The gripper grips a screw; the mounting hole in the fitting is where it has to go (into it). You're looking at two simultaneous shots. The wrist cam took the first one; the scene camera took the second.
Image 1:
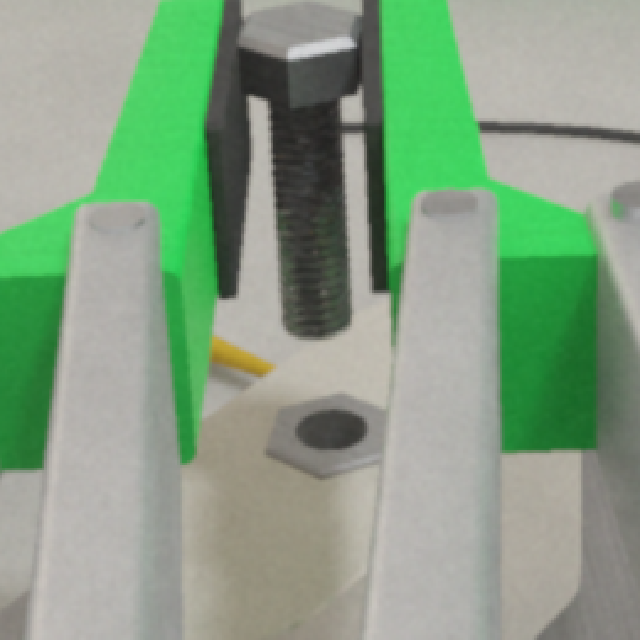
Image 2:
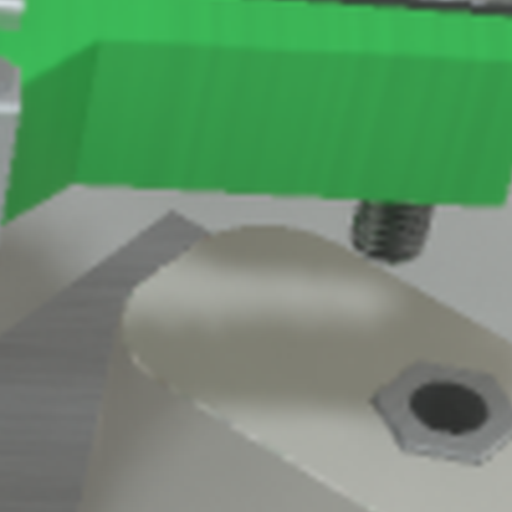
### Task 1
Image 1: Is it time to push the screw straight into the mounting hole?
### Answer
No. Shift the screw 1.0 mm right and 11.3 mm away from the camera. Then push it straight in.
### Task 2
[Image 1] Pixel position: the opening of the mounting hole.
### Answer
(331, 429)
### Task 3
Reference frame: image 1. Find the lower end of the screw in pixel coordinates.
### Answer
(317, 323)
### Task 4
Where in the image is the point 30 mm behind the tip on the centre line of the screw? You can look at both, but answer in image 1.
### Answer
(302, 72)
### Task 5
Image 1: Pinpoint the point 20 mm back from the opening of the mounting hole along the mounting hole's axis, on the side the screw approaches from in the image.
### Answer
(323, 282)
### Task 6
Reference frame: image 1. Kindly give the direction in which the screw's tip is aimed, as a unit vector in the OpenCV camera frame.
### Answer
[0.05, 0.92, 0.40]
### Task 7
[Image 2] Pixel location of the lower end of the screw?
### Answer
(386, 242)
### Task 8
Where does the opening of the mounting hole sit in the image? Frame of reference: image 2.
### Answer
(449, 407)
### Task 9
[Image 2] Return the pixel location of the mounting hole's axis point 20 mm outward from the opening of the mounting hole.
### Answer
(490, 265)
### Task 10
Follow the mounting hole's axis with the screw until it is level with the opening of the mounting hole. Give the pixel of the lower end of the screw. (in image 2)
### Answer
(345, 396)
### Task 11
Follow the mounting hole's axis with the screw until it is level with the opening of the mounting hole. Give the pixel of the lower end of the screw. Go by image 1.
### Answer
(326, 487)
